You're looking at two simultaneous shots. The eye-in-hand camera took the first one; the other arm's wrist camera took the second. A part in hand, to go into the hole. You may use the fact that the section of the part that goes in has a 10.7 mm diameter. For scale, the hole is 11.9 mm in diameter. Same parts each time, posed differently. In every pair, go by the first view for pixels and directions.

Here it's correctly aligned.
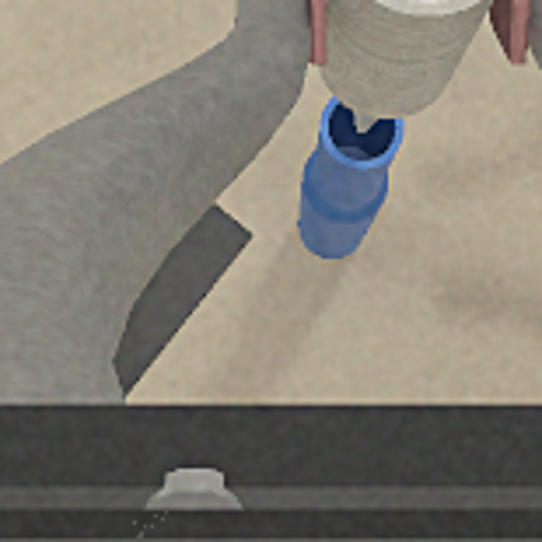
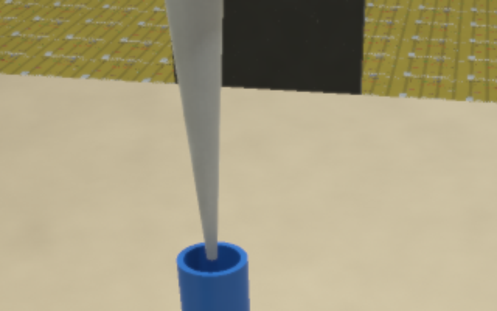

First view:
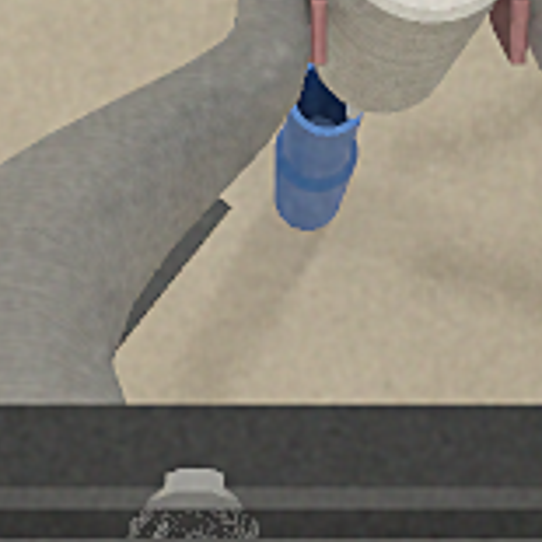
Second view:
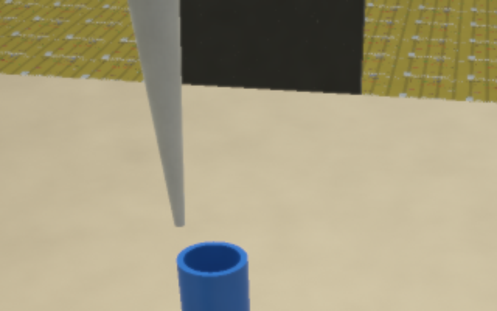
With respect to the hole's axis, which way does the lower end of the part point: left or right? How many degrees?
1° left
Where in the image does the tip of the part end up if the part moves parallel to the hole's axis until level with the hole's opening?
(349, 122)

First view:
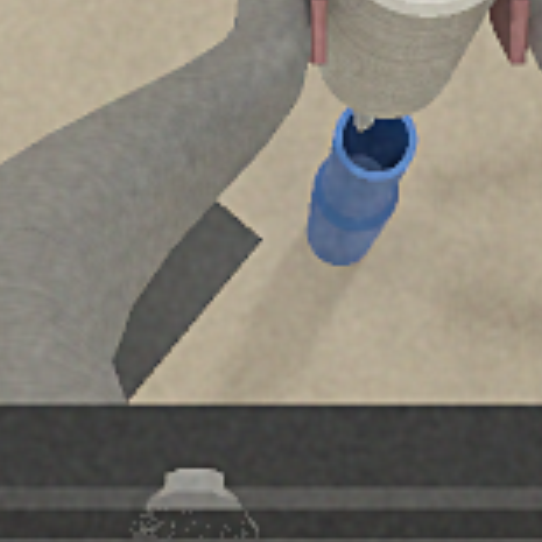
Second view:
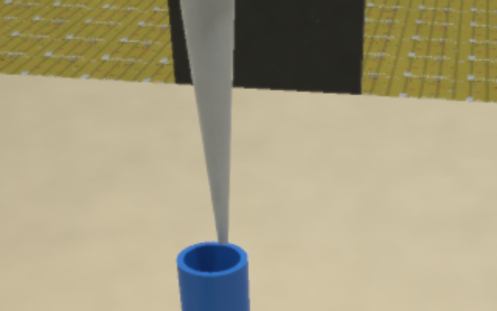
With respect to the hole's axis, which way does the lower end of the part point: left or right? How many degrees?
0°
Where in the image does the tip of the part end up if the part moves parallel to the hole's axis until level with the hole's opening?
(360, 127)

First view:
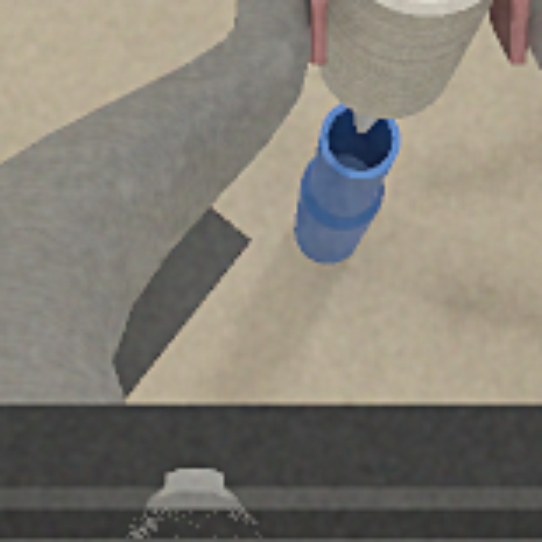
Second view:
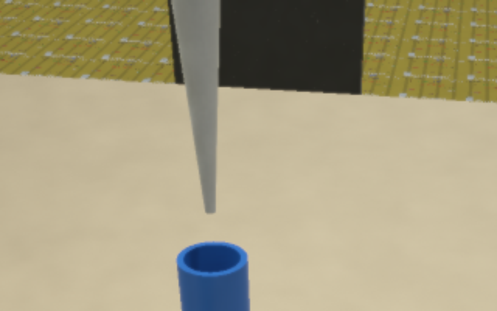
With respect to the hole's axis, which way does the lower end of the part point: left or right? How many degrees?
0°
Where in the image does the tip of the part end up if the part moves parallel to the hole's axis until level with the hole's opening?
(358, 137)

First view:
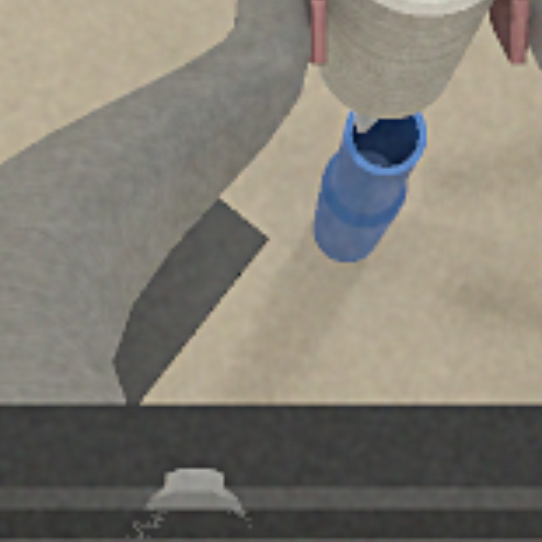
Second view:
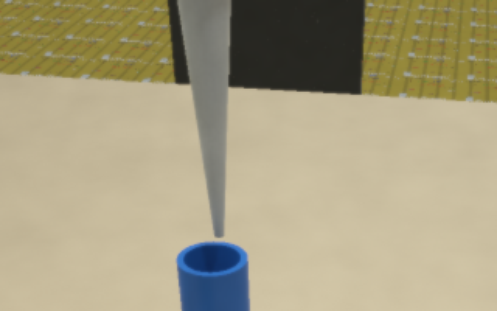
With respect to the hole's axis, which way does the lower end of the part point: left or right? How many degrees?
0°
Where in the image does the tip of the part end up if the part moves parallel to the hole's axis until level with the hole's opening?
(361, 129)
